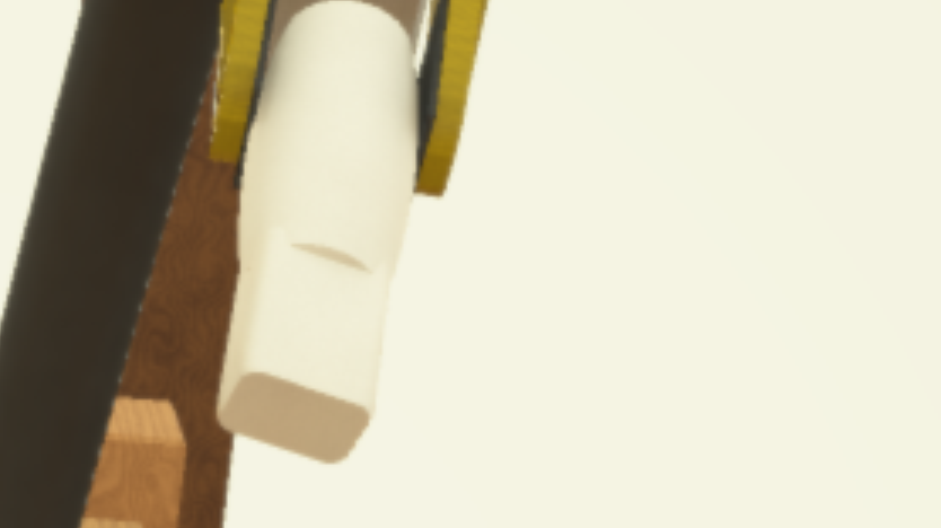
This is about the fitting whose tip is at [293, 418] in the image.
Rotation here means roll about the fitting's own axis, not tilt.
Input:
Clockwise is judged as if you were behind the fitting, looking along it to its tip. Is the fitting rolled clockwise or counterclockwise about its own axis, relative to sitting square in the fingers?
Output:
Counterclockwise

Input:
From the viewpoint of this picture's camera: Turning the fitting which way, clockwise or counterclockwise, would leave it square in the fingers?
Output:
Counterclockwise

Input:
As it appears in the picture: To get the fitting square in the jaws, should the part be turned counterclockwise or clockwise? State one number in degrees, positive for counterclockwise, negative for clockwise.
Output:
12

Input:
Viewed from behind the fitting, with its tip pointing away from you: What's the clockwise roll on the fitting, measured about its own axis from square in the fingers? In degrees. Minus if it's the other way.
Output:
-12
